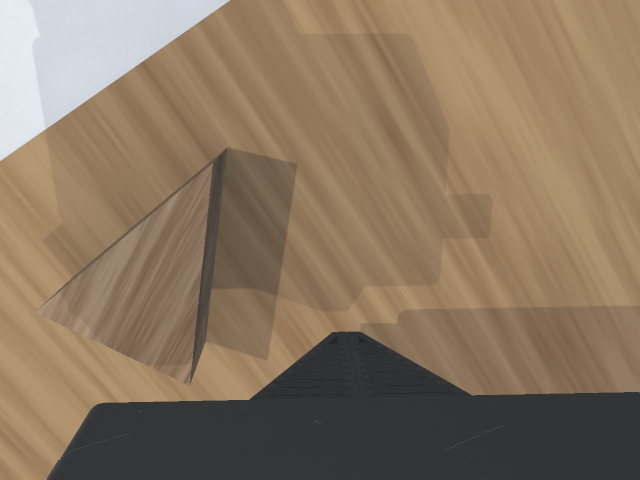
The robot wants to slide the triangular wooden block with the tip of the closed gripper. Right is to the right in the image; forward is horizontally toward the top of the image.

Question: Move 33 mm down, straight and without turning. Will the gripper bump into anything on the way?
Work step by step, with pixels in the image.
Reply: Path of the gripper's tip: [346, 337] to [340, 292]
Height above the table: 11 mm to -22 mm
After 12 mm, a finger hits the table at [344, 314].
Answer: Yes.
